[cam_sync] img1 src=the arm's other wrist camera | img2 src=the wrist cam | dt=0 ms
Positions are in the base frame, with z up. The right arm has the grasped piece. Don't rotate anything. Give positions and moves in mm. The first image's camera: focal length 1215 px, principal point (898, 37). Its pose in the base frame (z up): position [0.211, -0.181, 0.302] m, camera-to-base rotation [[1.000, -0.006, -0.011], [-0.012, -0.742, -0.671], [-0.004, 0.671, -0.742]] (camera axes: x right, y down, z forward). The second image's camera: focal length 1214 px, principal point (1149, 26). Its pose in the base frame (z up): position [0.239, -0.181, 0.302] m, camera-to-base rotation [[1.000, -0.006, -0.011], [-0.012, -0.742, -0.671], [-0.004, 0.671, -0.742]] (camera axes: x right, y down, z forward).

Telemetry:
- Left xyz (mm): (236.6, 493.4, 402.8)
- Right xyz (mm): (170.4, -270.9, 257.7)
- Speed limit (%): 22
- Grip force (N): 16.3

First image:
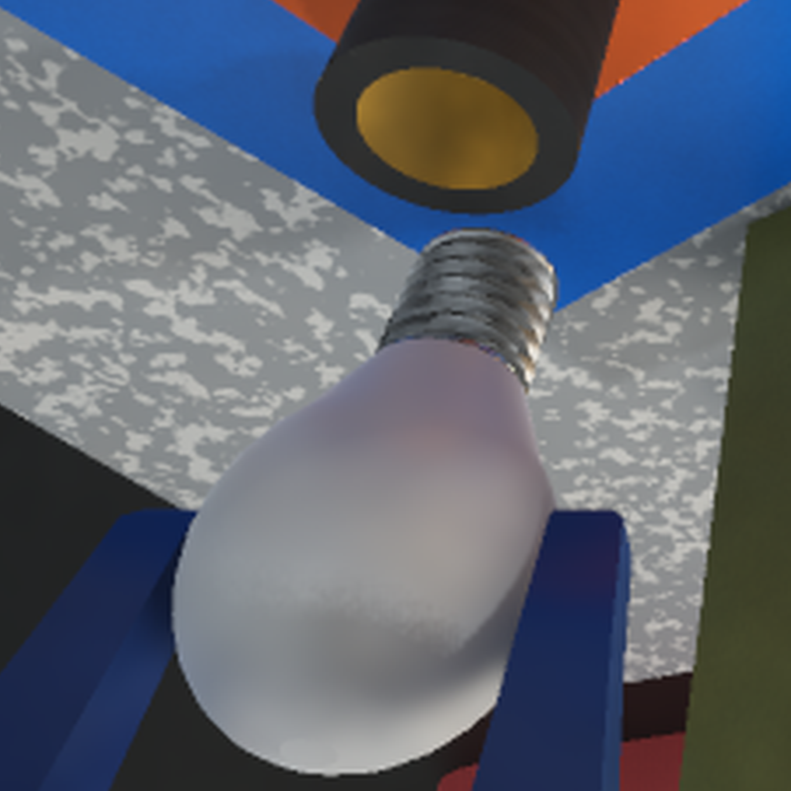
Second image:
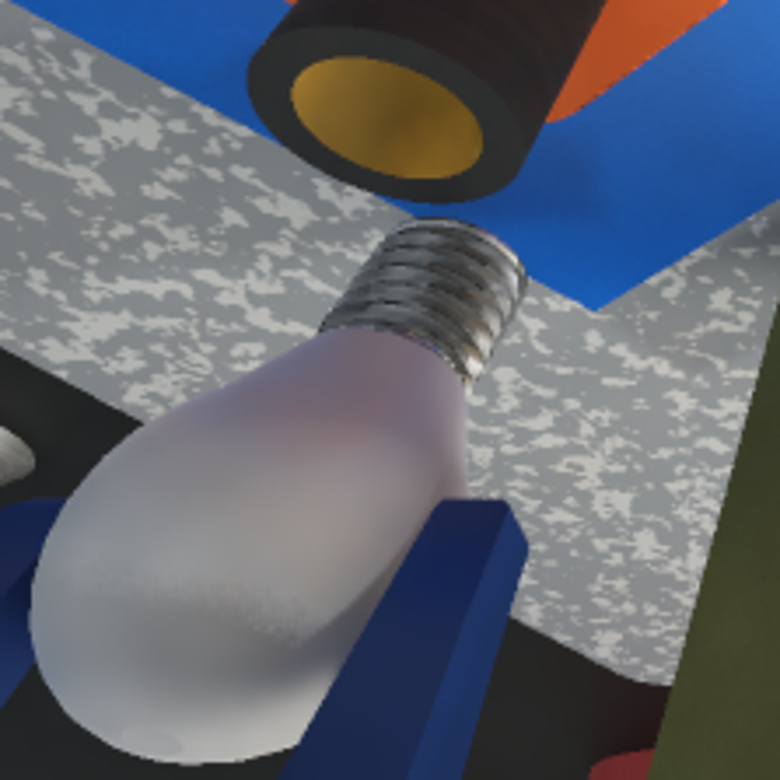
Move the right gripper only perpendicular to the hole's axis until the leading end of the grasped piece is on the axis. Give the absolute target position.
(170.4, -253.1, 257.7)
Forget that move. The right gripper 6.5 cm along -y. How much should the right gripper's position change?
(0.0, -65.0, 0.0)
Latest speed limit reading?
22%
